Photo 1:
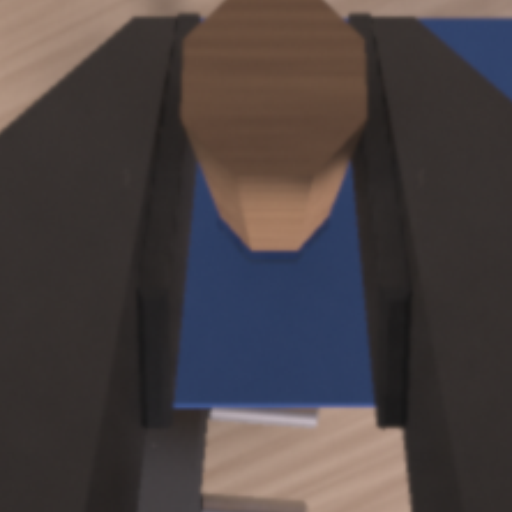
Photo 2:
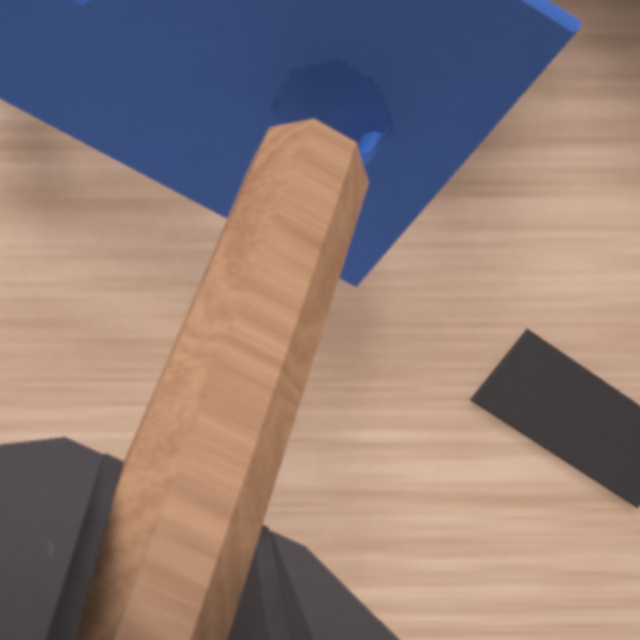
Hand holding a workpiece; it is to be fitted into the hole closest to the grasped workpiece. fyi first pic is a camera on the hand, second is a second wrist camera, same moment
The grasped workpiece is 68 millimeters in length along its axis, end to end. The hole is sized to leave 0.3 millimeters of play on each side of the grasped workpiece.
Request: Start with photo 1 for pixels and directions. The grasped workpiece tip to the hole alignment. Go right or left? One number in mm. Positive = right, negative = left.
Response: -0.2
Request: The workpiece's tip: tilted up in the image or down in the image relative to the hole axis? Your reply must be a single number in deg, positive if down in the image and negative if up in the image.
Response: 0
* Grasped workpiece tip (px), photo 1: (274, 191)
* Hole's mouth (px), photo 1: (272, 201)
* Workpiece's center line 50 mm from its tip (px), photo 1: (274, 121)
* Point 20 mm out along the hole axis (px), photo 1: (272, 181)
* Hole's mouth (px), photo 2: (330, 118)
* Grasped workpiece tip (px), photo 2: (309, 171)
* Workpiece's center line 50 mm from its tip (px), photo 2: (167, 555)
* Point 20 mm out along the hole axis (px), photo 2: (289, 231)
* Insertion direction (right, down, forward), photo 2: [0.29, -0.83, 0.48]
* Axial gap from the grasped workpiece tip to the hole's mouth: 10.1 mm
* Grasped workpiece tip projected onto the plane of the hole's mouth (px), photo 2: (329, 117)
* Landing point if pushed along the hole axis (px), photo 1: (274, 200)
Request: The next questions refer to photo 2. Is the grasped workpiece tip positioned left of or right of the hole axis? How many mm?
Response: Left, 0.2 mm
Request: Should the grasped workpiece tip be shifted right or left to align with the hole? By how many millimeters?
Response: Right, 0.2 mm
